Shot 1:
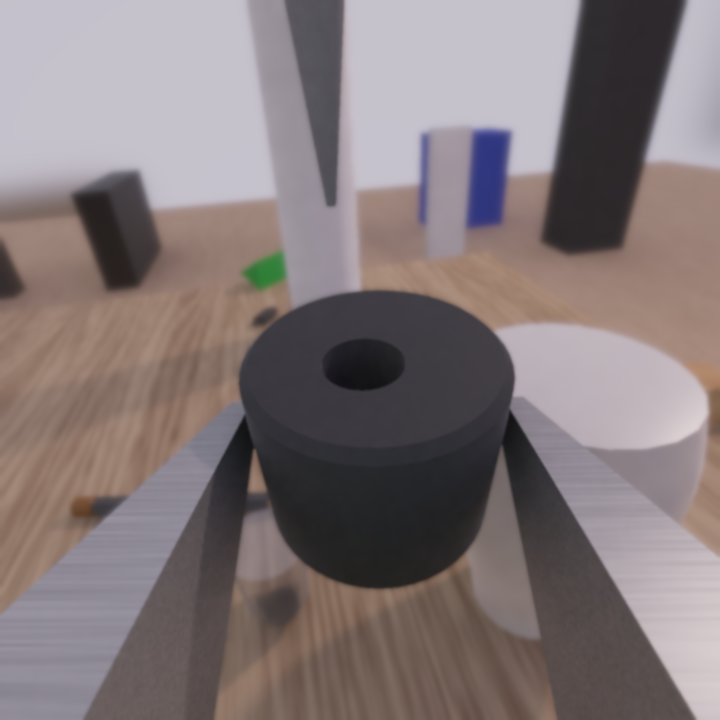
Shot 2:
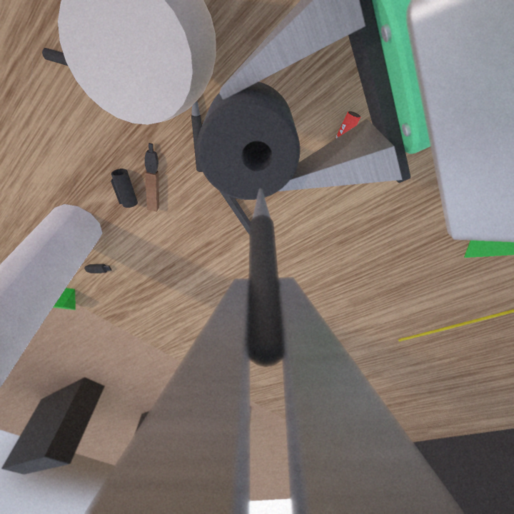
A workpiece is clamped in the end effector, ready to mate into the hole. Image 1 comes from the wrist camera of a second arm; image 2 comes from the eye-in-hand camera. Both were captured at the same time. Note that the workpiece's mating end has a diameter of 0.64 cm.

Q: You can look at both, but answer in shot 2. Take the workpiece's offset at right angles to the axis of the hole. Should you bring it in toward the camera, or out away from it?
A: In toward the camera
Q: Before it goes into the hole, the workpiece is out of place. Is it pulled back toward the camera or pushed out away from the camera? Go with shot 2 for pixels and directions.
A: Pushed out
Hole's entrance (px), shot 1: (363, 362)
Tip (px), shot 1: (331, 205)
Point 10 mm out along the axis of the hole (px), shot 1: (360, 306)
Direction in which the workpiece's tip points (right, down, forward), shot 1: [0.04, 0.79, 0.61]
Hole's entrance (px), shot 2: (256, 156)
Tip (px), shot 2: (260, 190)
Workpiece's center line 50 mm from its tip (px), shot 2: (263, 287)
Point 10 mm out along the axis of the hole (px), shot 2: (257, 166)
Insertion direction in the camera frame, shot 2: [0.00, -0.64, 0.77]
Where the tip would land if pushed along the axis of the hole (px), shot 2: (259, 162)
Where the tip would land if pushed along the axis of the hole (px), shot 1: (343, 362)
